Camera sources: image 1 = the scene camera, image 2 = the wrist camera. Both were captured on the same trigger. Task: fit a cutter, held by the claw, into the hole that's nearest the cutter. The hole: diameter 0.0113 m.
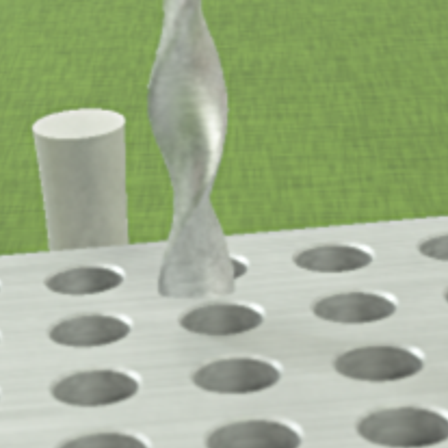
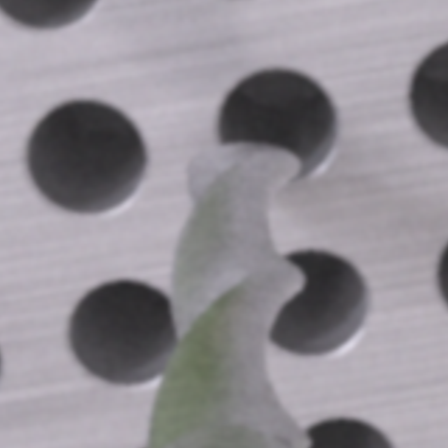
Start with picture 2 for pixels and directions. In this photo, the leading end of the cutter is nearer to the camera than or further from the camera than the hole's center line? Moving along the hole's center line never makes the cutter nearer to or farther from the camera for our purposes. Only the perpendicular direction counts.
Further

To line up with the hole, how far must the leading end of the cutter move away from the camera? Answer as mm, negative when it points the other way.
-2.5

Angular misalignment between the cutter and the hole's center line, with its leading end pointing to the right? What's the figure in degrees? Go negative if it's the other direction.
-1

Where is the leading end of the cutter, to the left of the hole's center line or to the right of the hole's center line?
Left

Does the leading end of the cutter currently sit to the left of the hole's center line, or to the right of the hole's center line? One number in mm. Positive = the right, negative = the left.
-2.9

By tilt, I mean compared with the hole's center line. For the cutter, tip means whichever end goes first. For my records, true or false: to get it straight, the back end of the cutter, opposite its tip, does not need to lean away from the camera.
True

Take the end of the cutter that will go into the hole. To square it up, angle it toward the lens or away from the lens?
Away from the lens
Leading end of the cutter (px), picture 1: (196, 291)
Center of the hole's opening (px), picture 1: (221, 317)
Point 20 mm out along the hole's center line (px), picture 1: (214, 180)
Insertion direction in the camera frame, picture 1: [0.09, 0.91, 0.41]
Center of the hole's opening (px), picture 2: (277, 128)
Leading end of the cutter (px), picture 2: (243, 167)
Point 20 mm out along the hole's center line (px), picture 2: (274, 196)
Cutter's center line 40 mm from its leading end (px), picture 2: (233, 359)
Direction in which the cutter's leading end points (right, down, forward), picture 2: [-0.06, -0.37, 0.93]
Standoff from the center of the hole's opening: 4.9 mm
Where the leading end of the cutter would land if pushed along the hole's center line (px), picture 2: (245, 151)
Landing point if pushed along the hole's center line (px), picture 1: (198, 324)

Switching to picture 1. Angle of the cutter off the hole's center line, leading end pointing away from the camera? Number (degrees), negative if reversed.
2
